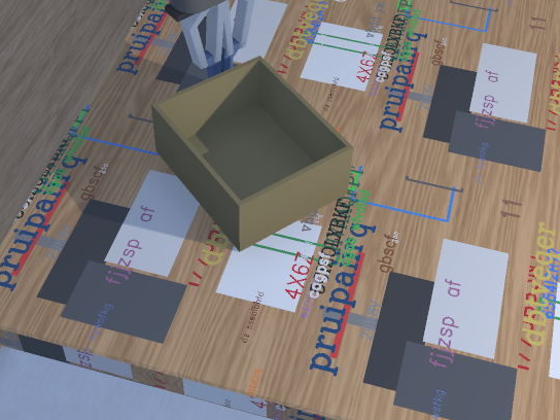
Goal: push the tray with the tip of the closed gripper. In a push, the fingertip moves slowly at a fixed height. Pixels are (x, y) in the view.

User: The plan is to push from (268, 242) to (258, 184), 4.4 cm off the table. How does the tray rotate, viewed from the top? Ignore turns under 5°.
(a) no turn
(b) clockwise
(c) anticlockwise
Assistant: a

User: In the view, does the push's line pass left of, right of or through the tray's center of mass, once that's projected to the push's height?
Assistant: Through it

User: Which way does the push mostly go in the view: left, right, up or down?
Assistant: up
